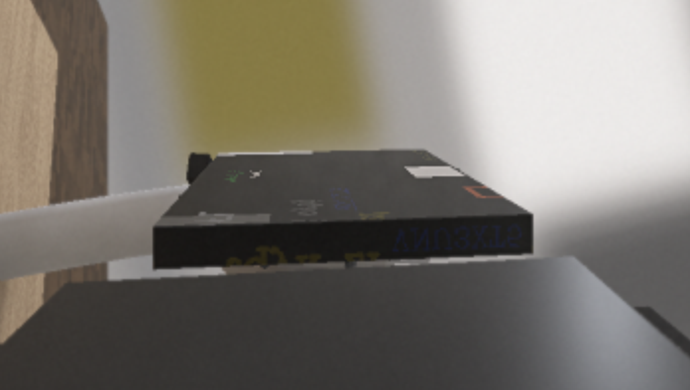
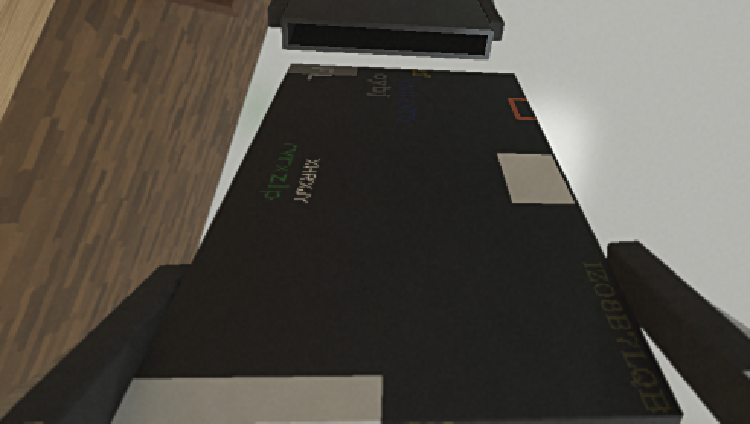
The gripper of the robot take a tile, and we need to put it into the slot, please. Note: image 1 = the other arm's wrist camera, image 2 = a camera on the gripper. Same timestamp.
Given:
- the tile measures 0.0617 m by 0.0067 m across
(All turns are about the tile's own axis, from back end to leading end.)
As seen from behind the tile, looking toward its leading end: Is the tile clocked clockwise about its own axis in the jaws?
yes

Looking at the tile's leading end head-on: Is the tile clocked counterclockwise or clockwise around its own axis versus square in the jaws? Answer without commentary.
counterclockwise

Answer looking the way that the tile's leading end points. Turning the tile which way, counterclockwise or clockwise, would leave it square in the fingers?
counterclockwise

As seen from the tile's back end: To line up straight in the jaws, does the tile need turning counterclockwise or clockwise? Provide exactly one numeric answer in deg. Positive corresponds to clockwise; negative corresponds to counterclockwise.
-4.4
